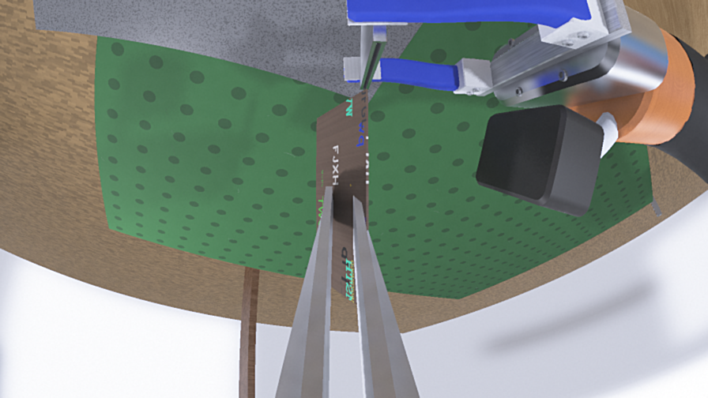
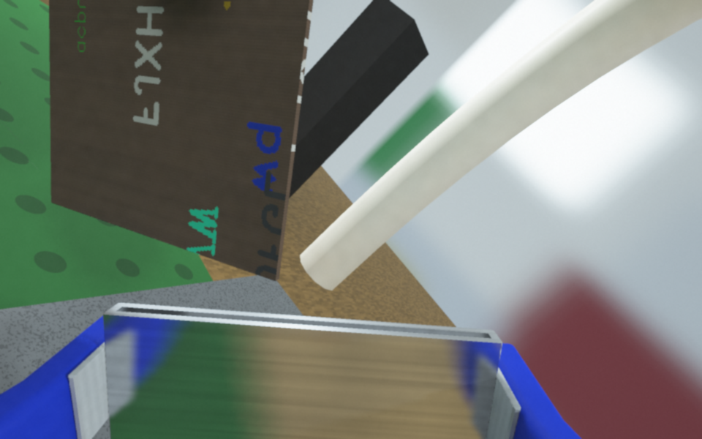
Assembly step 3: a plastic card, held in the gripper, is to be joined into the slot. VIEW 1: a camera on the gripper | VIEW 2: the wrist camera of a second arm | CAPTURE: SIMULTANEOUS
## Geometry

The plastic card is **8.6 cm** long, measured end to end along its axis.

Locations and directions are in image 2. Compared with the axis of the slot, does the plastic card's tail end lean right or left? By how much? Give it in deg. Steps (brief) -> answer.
Leading end at (148, 236)
30 mm back along its center line: (156, 51)
If it were straight, that would be at (142, 50)
The difference has a component of 15.5 px right
At about 7.19 px/mm, that's 15.5 / 7.19 = 2.2 mm
Its tail end leans asin(2.2 / 30) = 4° that way, so its leading end points left
Answer: 4° right
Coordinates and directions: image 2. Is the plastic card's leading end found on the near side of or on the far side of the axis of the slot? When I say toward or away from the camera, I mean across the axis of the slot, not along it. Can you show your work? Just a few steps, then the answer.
Image 2: leading end at (148, 236), slot at (305, 322)
Image 1: leading end at (337, 105), slot at (370, 71)
Let g be the gap along the axis, d the offset away from image 2's camera, and s the offset to the right in image 2
s ≈ -23.7 mm
In image 2 it looks 13.6 mm out along the axis: 0.89 g + 0.44 d + 0.1 s = 13.6
In image 1 it looks -14.6 mm across the axis (right is positive): -0.97 d - 0.23 s = -14.6
Solving: g = 7.7 mm, d = 20.7 mm
Answer: far side
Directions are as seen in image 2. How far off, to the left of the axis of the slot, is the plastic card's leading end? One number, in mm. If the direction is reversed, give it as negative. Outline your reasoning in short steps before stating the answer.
Leading end at (148, 236), slot at (305, 322)
Gap along the axis ≈ 7.9 mm
Pushed straight in, it lands at (149, 279)
Its miss has a component of 155.1 px left
Scale that way ≈ 6.54 px/mm
Offset = 155.1 / 6.54 = 23.7 mm
Answer: 23.7
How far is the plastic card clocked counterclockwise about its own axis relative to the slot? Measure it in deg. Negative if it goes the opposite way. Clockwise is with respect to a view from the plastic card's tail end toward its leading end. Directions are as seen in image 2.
-24
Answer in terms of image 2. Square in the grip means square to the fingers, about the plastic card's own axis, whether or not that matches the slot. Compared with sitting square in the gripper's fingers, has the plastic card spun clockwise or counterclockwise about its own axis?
clockwise
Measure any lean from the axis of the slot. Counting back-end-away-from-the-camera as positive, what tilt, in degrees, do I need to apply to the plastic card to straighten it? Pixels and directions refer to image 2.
2 degrees
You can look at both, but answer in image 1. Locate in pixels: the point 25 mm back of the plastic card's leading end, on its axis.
(337, 159)
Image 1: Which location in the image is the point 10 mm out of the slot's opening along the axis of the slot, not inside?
(369, 96)
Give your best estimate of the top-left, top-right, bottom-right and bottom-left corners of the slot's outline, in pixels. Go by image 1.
(376, 43), (381, 44), (366, 88), (362, 88)
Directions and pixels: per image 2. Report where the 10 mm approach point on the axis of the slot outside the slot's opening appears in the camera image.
(308, 257)
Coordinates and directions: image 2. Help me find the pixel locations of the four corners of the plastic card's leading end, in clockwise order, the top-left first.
(55, 204), (60, 204), (271, 277), (267, 279)
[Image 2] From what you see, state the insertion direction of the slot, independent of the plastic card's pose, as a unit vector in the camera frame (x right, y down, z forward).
[-0.08, 0.98, 0.20]
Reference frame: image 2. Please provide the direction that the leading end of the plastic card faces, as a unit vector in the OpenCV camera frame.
[-0.15, 0.96, 0.21]
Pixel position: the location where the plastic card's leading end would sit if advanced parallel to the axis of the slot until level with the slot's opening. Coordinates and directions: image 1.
(338, 89)
